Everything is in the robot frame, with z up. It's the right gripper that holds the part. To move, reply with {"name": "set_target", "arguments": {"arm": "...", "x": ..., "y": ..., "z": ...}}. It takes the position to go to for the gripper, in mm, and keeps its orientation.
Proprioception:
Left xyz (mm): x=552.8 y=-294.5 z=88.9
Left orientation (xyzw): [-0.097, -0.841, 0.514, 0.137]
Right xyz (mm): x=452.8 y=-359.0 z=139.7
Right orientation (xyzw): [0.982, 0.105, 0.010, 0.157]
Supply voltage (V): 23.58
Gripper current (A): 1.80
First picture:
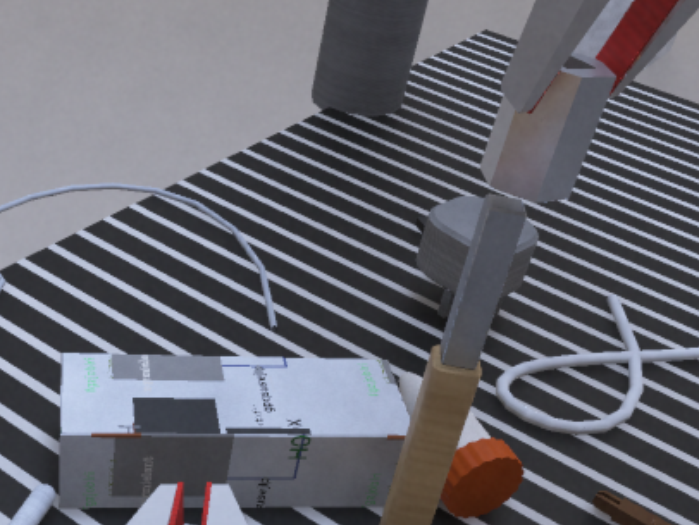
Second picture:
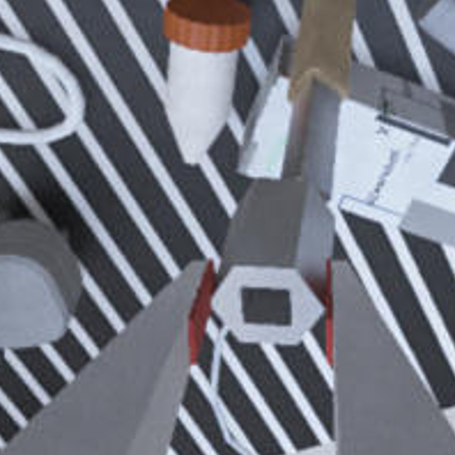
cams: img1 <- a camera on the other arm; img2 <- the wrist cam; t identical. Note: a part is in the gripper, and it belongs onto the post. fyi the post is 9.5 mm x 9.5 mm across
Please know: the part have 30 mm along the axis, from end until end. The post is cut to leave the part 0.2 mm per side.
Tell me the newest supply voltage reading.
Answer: 23.58 V
